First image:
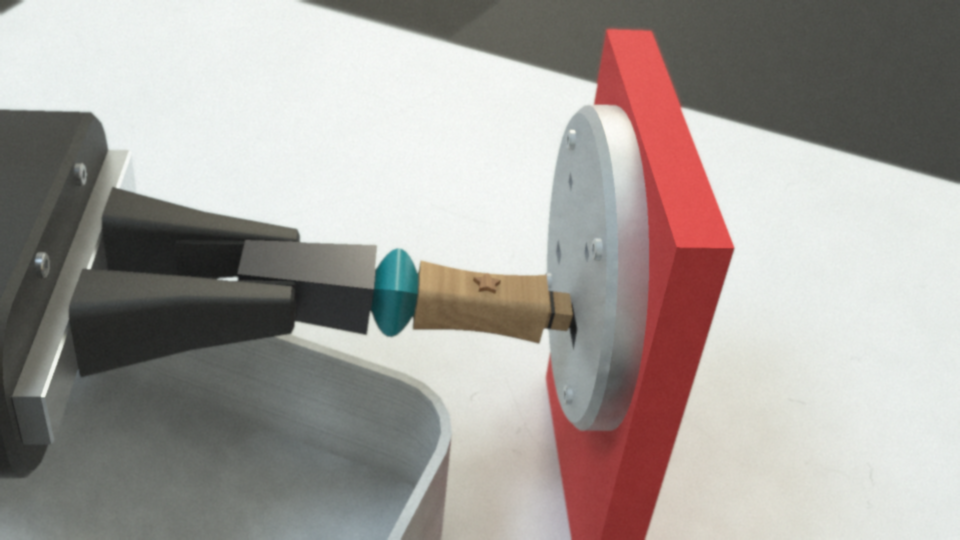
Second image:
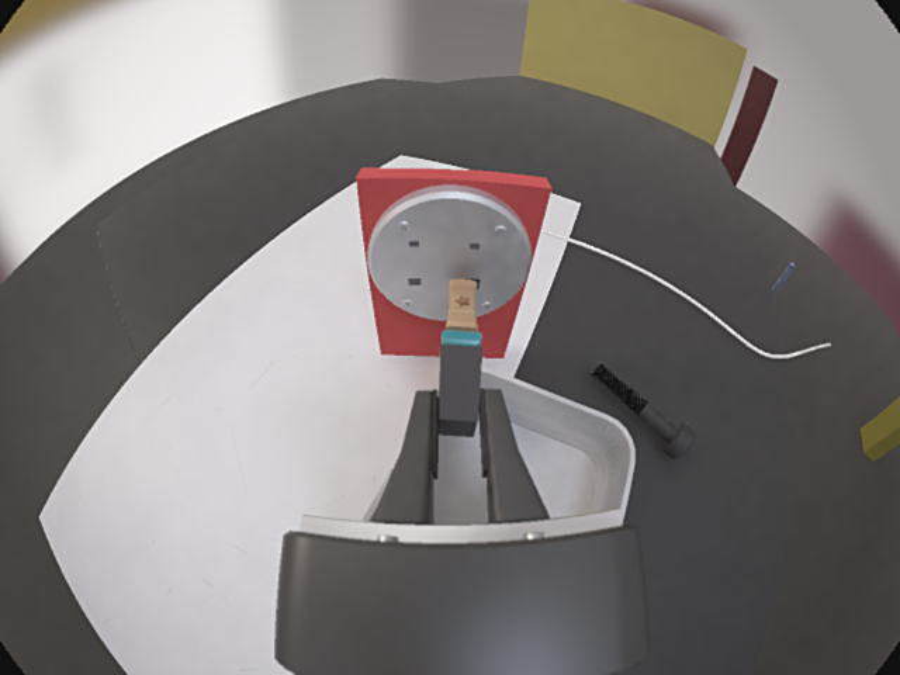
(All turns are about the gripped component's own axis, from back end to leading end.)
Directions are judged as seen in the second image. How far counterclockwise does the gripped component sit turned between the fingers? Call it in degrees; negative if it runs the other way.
-5
